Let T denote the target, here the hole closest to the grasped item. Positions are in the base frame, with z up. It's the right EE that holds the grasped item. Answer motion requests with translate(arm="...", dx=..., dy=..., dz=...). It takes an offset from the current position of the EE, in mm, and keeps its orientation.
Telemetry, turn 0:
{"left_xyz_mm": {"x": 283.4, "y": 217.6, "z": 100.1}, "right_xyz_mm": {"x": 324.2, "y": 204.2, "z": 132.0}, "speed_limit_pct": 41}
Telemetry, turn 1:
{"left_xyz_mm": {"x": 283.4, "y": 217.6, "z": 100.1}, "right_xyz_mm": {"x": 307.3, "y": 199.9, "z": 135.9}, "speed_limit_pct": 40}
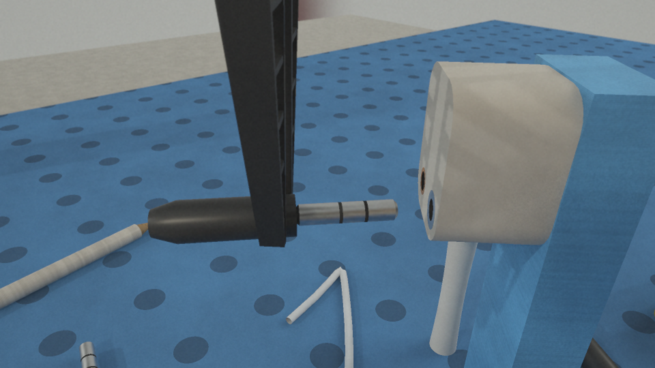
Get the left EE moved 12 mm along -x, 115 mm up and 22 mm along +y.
translate(arm="left", dx=-12.0, dy=22.0, dz=115.0)
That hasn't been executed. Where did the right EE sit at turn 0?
{"x": 324.2, "y": 204.2, "z": 132.0}
